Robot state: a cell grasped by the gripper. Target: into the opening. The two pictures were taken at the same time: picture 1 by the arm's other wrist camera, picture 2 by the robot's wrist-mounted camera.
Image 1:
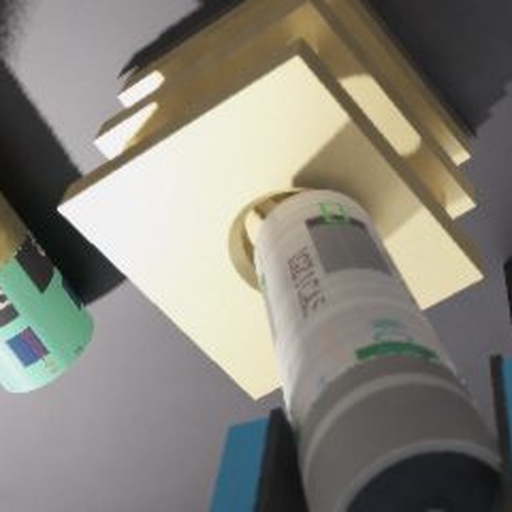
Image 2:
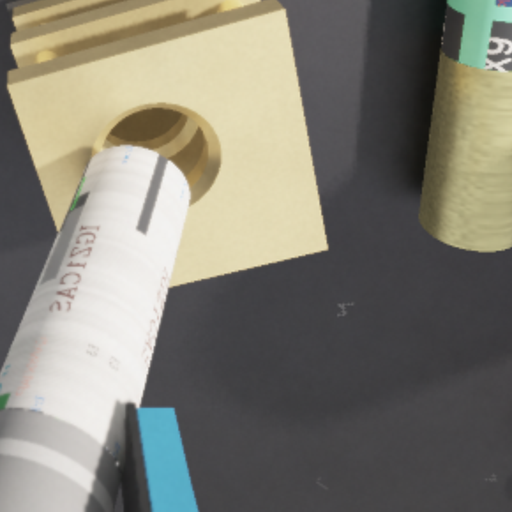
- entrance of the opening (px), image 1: [300, 247]
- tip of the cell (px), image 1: [315, 247]
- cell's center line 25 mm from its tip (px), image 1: [345, 324]
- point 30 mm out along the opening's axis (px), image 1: [276, 401]
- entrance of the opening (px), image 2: [156, 161]
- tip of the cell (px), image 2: [135, 187]
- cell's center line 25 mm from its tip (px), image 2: [98, 299]
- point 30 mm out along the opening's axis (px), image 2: [186, 269]
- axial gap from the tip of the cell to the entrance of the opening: 4.3 mm
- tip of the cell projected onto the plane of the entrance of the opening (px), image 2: [133, 174]
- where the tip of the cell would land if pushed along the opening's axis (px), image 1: [317, 229]
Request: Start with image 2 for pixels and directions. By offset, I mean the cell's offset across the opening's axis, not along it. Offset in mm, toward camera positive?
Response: -1.4 mm
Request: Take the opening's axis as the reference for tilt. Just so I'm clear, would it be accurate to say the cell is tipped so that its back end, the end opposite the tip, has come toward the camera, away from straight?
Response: No
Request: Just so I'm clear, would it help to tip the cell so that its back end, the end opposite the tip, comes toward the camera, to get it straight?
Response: Yes
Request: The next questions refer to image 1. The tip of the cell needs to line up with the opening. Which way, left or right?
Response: left
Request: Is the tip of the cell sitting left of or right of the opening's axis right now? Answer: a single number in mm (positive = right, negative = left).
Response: 2.3
